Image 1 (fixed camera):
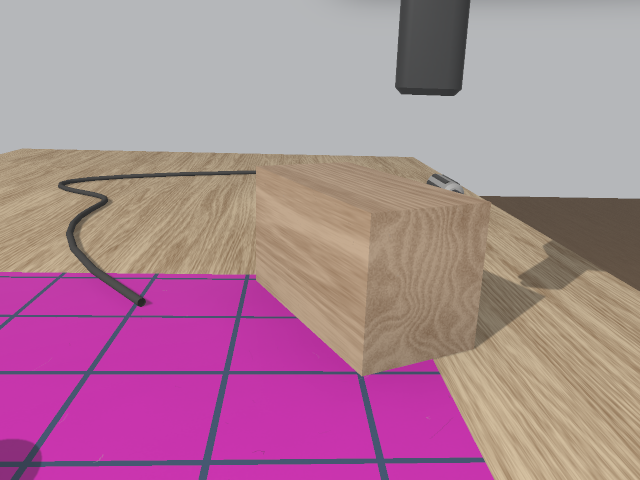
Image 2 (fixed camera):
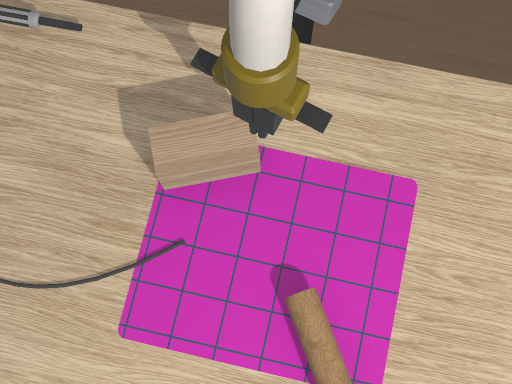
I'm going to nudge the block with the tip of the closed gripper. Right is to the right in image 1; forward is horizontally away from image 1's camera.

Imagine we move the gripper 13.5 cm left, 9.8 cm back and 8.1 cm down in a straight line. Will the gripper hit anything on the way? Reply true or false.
true
